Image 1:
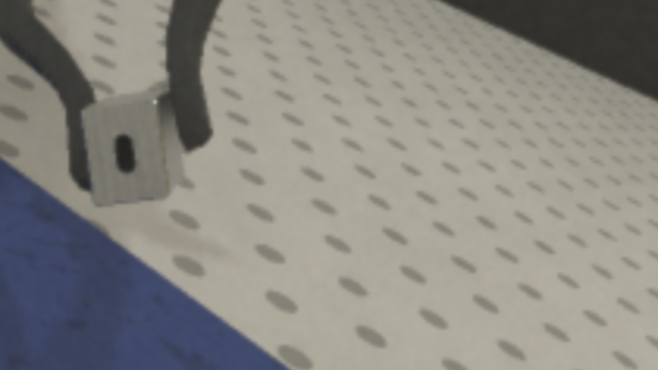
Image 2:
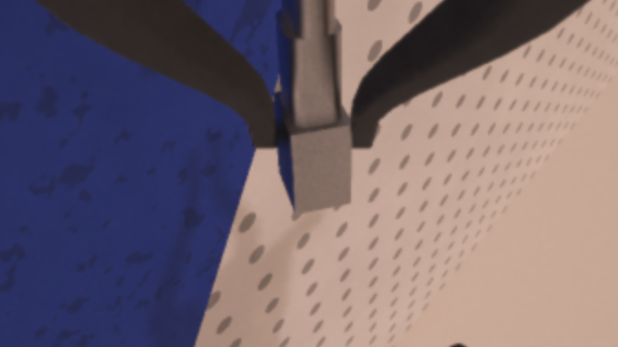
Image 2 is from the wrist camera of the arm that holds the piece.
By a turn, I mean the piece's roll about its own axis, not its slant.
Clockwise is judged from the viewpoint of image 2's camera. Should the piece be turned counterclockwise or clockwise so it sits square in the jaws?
clockwise

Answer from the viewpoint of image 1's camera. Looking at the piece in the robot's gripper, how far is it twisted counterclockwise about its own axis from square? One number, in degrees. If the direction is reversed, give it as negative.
-15.3

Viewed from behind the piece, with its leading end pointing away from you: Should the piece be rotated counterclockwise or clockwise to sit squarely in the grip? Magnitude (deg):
clockwise, 15.3°
